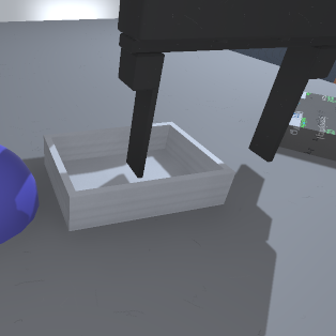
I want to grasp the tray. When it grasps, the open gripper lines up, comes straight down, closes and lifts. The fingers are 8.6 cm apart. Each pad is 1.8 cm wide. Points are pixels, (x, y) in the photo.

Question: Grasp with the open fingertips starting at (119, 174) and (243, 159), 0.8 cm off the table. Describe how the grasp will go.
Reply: It's held firmly, and lifts cleanly.
